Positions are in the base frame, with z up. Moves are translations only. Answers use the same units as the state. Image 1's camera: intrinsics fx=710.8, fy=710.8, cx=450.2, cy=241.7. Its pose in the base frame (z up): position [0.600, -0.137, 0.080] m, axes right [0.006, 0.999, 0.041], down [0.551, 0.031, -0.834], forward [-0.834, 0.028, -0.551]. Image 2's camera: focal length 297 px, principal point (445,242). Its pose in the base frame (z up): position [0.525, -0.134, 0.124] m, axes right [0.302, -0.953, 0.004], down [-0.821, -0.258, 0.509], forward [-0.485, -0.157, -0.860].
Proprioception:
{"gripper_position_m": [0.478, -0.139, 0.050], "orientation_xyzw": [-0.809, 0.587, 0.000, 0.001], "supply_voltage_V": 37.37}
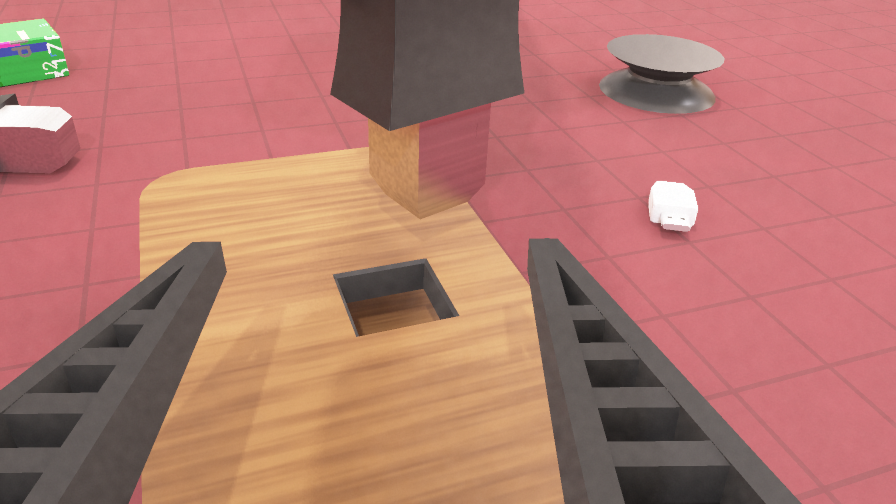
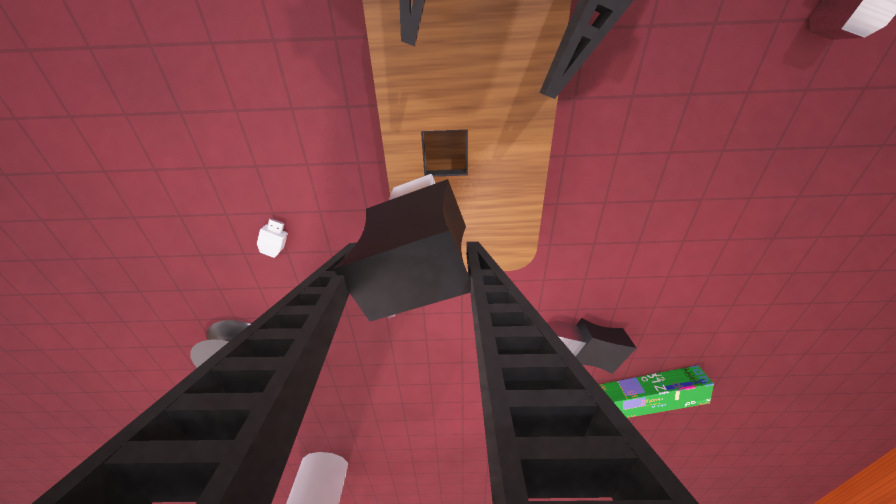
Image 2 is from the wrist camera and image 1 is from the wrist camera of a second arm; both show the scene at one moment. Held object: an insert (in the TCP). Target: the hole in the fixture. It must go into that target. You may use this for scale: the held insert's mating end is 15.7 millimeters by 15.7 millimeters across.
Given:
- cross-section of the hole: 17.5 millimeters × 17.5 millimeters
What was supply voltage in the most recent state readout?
37.37 V

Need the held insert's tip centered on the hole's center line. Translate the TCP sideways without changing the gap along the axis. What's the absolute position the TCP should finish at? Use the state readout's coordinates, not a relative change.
[0.494, -0.144, 0.050]
